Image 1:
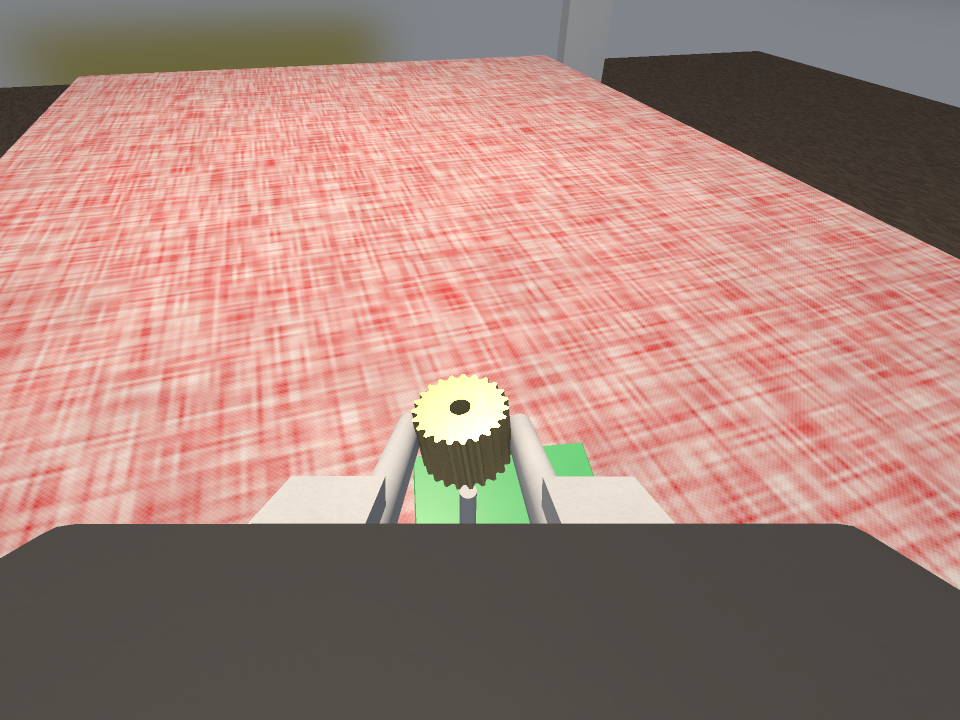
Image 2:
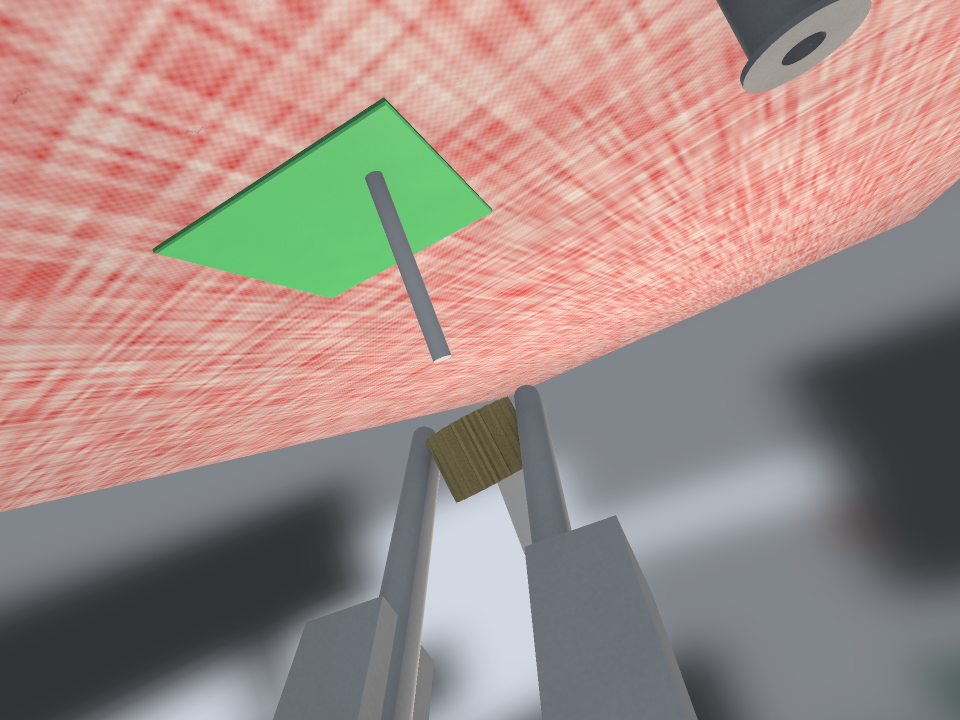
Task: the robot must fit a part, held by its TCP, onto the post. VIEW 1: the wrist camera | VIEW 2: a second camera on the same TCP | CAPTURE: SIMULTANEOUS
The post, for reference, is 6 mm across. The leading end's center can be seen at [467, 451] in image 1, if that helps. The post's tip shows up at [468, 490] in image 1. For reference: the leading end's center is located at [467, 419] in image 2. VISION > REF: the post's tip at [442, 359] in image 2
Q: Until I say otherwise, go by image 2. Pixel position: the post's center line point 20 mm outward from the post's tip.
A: [465, 420]
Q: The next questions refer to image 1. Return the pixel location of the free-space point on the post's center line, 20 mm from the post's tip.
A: [468, 453]
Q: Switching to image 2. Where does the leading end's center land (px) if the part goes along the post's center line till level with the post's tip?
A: [444, 358]
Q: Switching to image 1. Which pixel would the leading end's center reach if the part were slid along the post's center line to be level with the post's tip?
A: [467, 489]
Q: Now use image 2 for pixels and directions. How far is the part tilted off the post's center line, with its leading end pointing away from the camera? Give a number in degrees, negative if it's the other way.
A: 1.0
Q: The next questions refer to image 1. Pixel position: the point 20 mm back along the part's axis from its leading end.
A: [459, 407]
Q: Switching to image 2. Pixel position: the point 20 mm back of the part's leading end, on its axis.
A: [498, 479]
